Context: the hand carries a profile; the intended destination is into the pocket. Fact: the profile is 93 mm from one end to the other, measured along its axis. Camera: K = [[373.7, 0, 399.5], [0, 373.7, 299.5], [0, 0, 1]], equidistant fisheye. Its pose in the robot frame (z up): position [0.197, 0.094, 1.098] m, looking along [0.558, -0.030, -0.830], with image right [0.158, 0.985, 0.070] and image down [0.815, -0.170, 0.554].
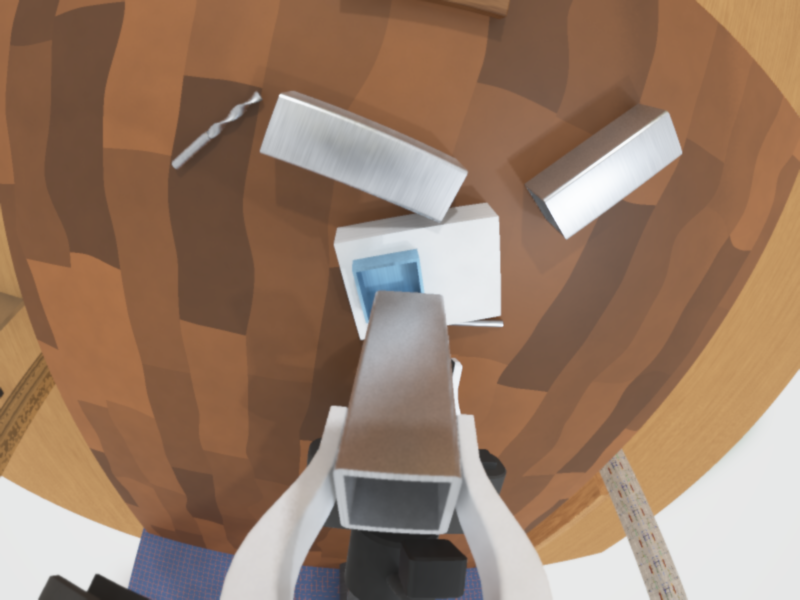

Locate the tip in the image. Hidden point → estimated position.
(408, 322)
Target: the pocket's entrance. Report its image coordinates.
(391, 292)
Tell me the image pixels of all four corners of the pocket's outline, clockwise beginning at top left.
(355, 272), (416, 261), (424, 311), (368, 320)
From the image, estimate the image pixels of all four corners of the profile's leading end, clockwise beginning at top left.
(375, 290), (444, 294), (437, 351), (374, 347)
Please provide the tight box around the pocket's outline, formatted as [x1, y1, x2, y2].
[355, 261, 424, 320]
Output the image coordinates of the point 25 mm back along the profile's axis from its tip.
(405, 354)
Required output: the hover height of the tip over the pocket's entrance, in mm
32.9
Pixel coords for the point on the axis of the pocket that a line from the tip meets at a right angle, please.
(395, 331)
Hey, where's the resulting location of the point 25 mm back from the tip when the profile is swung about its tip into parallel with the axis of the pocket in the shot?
(413, 359)
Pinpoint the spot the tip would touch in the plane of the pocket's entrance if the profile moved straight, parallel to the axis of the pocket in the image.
(402, 284)
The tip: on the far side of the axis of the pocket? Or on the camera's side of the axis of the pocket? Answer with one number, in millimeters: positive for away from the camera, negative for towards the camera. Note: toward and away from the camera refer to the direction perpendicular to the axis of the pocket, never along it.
-4.3
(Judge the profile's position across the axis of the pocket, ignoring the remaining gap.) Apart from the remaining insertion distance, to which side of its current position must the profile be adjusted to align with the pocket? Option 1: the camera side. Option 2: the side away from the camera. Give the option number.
2
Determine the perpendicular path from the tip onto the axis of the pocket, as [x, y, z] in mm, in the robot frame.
[3.9, -6.6, 0.0]
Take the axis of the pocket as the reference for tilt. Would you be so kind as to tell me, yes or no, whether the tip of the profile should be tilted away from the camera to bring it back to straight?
No
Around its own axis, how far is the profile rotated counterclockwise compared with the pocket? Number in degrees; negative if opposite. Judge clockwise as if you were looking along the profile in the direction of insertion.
-12
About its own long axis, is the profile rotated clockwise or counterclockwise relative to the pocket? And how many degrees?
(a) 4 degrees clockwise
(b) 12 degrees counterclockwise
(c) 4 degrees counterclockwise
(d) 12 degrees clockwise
d
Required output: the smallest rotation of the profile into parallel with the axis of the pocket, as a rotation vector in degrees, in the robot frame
[-6, 8, 0]
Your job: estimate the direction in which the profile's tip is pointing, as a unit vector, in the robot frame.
[0.13, 0.10, -0.99]
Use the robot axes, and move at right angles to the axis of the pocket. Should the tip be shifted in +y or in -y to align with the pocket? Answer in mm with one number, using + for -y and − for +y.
6.6
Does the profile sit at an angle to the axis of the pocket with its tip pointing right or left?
Right
